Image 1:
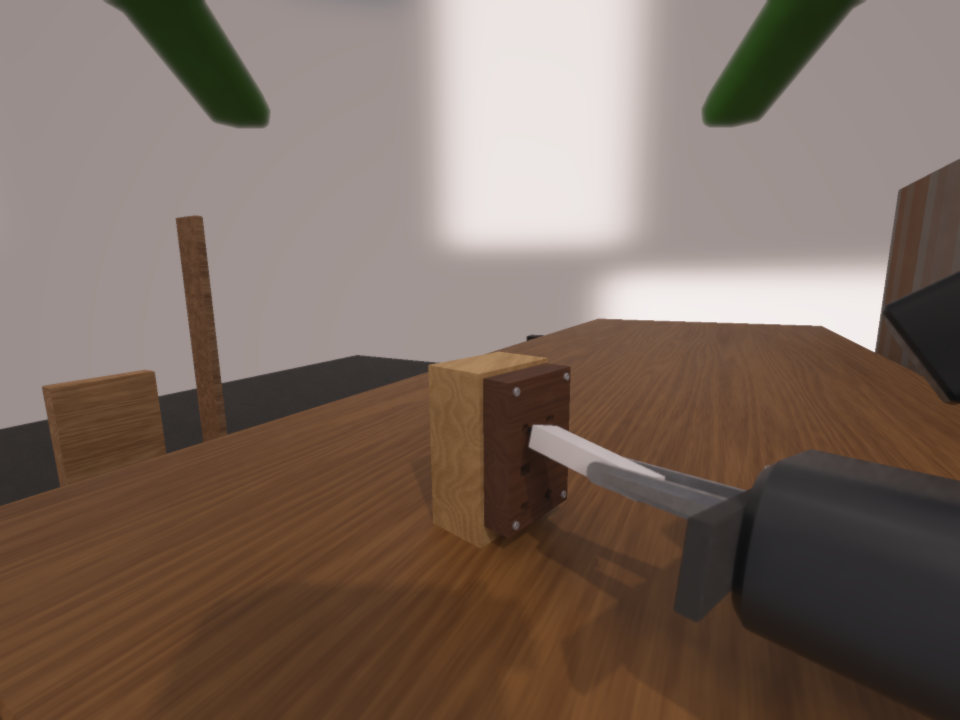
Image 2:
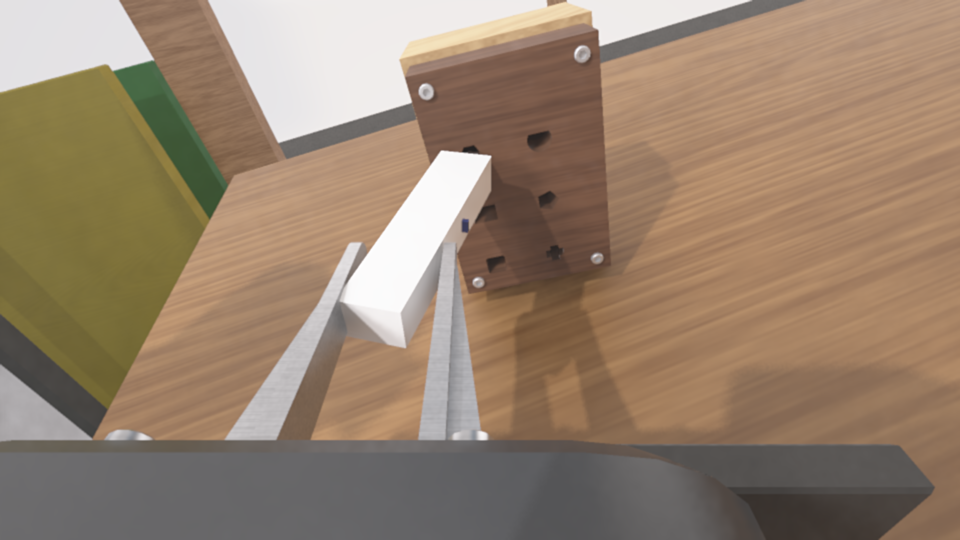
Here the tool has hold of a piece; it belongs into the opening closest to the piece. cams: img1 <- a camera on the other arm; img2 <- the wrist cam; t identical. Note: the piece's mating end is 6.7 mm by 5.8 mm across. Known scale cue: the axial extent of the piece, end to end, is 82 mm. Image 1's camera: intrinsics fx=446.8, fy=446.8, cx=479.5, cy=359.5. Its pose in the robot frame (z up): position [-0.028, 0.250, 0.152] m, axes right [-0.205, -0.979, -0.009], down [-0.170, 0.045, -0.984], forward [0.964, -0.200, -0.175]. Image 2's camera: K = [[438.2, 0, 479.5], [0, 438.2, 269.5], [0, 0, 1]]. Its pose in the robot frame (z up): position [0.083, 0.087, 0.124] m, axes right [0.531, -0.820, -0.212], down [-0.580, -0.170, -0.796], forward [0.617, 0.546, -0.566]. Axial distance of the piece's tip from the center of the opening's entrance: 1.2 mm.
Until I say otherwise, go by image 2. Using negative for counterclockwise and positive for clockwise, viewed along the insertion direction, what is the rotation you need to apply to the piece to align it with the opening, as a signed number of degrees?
-12°
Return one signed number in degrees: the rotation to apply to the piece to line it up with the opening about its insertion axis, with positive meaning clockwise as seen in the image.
-12
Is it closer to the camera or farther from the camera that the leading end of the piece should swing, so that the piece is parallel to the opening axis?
Farther
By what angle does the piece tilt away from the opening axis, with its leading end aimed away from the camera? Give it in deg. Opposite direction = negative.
-3
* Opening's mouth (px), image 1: [525, 429]
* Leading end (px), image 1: [529, 429]
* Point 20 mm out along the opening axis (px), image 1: [556, 438]
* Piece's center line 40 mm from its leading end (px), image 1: [579, 454]
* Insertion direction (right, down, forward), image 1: [-0.74, -0.11, 0.67]
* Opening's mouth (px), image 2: [470, 155]
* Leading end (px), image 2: [476, 155]
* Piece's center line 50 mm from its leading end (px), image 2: [425, 237]
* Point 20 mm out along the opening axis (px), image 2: [472, 178]
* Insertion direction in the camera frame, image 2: [-0.05, -0.57, 0.82]
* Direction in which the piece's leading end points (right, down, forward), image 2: [0.25, -0.61, 0.75]
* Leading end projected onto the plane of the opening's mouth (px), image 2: [476, 154]
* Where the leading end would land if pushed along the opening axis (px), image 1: [527, 429]
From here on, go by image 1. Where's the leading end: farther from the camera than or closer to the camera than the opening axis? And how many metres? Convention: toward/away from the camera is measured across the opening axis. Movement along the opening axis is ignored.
Farther, 0.0017 m
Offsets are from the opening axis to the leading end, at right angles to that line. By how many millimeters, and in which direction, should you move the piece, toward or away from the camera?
1.7 mm toward the camera
